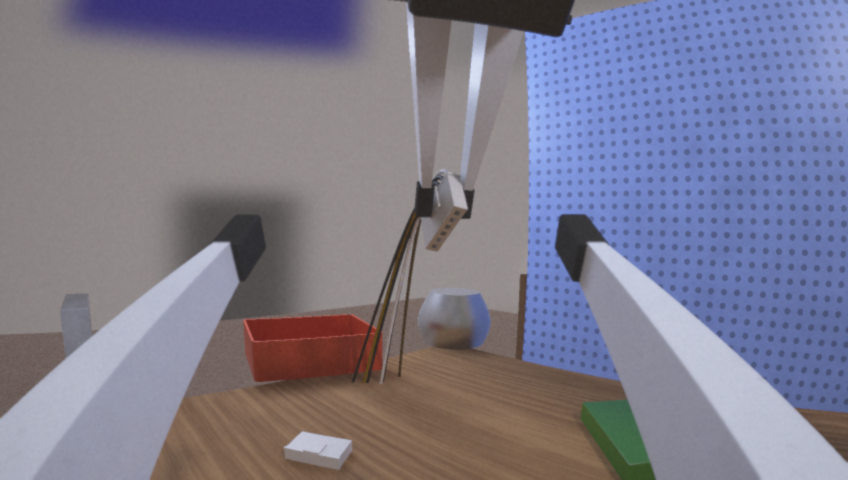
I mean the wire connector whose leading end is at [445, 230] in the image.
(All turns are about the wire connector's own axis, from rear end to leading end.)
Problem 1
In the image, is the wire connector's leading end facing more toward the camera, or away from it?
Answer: toward
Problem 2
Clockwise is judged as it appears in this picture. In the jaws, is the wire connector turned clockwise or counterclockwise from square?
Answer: clockwise
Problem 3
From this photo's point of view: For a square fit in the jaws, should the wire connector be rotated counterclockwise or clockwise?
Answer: counterclockwise
